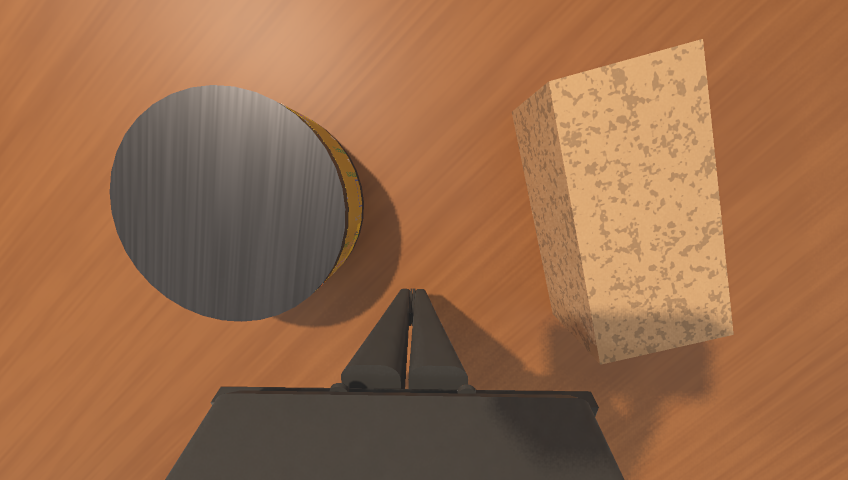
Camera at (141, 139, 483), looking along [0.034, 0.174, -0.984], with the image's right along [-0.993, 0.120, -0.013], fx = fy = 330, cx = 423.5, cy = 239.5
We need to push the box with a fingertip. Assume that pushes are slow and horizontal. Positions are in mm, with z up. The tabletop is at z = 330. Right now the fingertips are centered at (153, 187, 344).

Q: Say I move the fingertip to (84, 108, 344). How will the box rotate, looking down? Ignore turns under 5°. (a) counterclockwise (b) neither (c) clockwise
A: c

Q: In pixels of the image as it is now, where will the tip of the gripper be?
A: (564, 83)

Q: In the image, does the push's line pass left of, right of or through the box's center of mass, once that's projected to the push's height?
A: Left of it

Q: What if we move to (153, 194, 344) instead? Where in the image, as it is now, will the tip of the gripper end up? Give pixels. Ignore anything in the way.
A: (414, 309)

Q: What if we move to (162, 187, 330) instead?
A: (397, 286)

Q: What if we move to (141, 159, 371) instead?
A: (436, 239)

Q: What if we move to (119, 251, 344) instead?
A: (501, 414)
